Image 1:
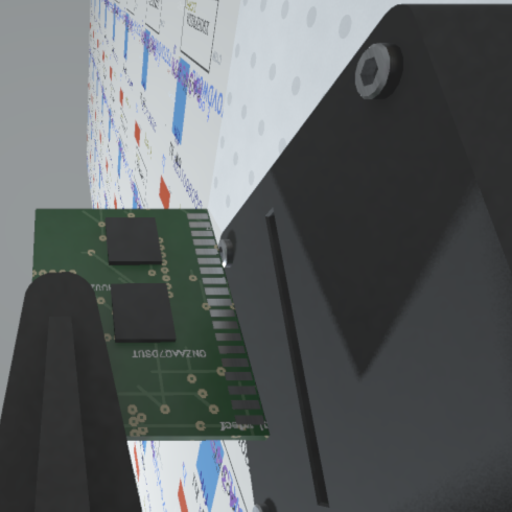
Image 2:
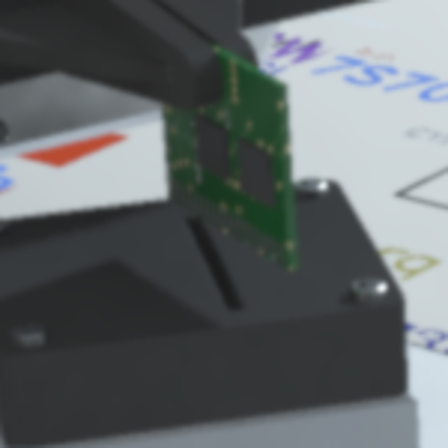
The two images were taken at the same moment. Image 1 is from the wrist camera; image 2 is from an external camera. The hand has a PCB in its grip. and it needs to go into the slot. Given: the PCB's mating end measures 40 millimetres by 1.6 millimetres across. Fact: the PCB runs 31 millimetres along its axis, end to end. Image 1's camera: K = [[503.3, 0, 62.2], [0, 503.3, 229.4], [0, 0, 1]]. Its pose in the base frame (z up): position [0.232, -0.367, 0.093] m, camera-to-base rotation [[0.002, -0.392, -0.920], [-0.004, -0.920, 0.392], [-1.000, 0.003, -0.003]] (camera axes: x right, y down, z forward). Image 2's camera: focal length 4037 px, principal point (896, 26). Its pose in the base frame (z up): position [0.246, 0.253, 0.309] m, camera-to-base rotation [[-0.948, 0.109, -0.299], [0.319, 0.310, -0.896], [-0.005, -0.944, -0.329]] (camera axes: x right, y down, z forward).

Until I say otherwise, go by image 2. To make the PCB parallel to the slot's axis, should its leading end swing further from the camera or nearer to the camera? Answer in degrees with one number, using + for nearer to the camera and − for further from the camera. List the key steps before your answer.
Leading end at (231, 232)
30 mm back along its center line: (220, 55)
If it were straight, that would be at (220, 55)
The difference has a component of 0.0 px nearer to the camera
At about 2.1 px/mm, that's 0.0 / 2.1 = 0.0 mm
Its tail end leans asin(0.0 / 30) = 0° that way
Final answer: 0
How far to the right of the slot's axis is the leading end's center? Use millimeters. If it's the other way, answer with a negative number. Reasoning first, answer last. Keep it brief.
Leading end at (231, 232), slot at (213, 262)
Gap along the axis ≈ 7.2 mm
Pushed straight in, it lands at (234, 274)
Its miss has a component of 20.1 px to the right
Scale that way ≈ 6.32 px/mm
Offset = 20.1 / 6.32 = 3.2 mm
Final answer: 3.2
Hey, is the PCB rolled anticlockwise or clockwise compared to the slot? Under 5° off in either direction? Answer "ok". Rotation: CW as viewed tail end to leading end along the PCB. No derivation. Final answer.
Anticlockwise
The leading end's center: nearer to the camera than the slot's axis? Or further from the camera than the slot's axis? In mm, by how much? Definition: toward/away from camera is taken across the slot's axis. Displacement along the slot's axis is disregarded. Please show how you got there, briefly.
Image 2: leading end at (231, 232), slot at (213, 262)
Image 1: leading end at (232, 305), slot at (293, 342)
Let g be the gap along the axis, d the offset away from image 2's camera, and s the offset to the right in image 2
s ≈ 3.2 mm
In image 2 it looks 4.5 mm out along the axis: 0.93 g + 0.38 d = 4.5
In image 1 it looks -5.6 mm across the axis (down is positive): 1.0 d + 0.04 s = -5.6
Solving: g = 7.2 mm, d = -5.7 mm
Final answer: 5.7 mm nearer
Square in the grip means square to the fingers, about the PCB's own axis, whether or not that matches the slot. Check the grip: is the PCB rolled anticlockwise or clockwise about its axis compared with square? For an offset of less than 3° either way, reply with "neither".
neither
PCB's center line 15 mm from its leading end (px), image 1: (134, 305)
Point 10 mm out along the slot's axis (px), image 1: (223, 342)
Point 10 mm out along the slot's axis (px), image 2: (209, 204)
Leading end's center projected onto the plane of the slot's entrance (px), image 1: (279, 304)
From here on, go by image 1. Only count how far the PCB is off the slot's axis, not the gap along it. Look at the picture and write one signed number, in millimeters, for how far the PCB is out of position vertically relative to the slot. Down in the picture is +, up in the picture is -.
-5.5 mm
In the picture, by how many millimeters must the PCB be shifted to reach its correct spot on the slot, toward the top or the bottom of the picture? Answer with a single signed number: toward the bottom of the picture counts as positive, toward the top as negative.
+5.5 mm
